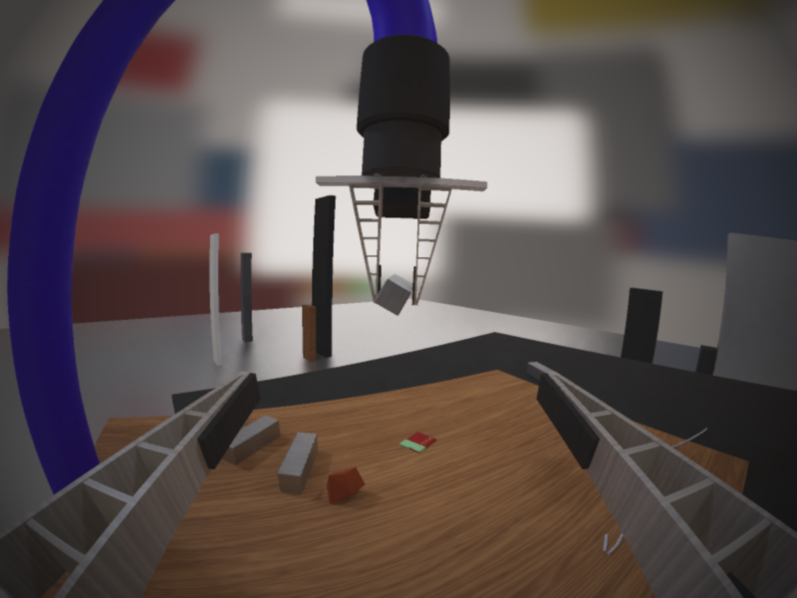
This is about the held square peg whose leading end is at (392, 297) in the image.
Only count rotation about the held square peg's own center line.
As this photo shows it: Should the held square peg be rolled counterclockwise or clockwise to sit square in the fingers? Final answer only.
Counterclockwise
